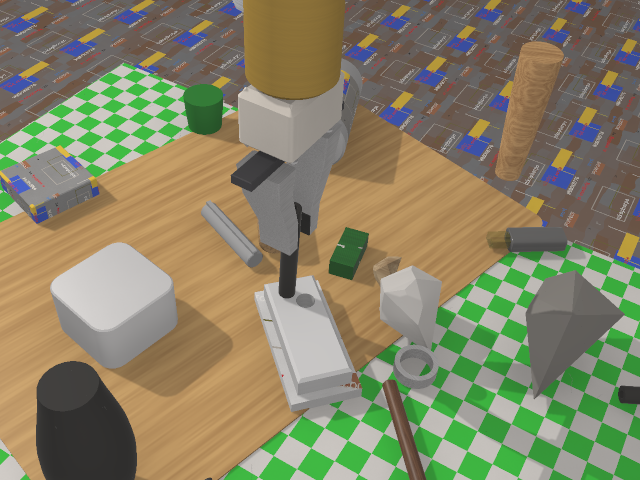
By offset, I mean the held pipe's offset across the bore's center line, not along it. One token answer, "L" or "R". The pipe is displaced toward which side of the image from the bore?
L
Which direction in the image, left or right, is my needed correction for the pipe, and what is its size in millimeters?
Right, 12 mm
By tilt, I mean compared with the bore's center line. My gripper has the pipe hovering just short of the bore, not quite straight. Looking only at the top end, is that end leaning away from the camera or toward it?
Toward the camera.
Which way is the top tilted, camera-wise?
Toward the camera.
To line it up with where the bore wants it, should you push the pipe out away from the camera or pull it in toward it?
Pull in
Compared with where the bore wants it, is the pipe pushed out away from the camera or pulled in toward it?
Pushed out
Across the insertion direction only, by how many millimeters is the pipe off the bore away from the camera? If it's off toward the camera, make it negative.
+5 mm
